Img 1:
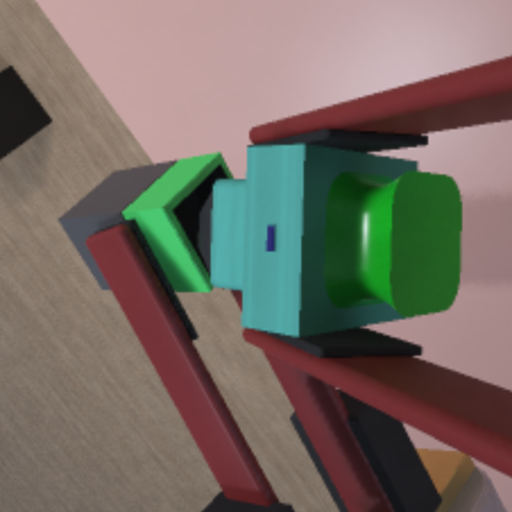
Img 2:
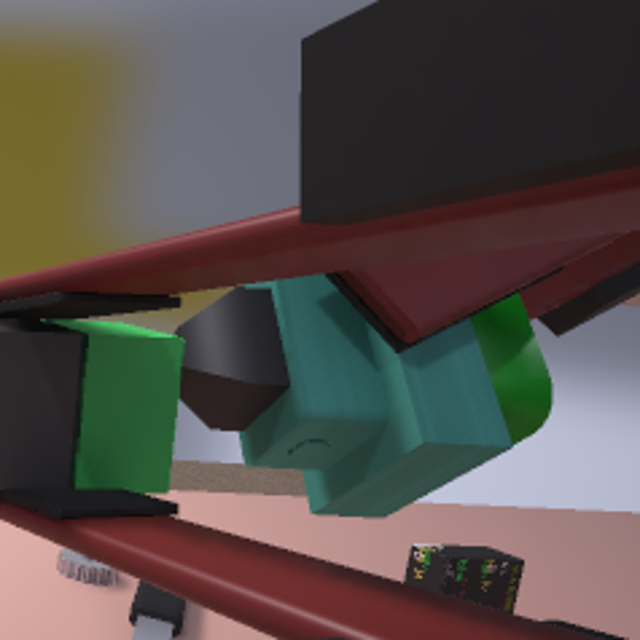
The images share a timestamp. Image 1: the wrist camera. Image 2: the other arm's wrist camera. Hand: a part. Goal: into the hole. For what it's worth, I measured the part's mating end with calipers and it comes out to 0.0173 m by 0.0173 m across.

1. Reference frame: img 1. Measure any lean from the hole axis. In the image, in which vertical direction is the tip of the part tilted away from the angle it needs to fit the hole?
Up
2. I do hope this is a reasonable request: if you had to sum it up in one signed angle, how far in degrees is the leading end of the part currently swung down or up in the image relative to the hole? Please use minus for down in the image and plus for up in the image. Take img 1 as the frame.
+5°
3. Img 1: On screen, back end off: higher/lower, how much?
Lower, 5°
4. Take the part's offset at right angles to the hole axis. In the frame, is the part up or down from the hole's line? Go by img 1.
It's down from the line in the frame.
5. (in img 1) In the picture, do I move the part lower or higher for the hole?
Move it higher in the picture.
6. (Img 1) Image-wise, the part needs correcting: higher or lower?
Higher
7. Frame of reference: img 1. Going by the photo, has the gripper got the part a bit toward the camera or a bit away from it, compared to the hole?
A bit toward the camera, 7.2 mm.
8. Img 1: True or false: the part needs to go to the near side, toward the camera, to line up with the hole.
False
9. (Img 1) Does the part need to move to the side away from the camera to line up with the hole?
Yes
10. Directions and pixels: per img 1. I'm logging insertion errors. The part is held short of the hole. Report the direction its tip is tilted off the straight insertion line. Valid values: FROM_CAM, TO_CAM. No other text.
TO_CAM
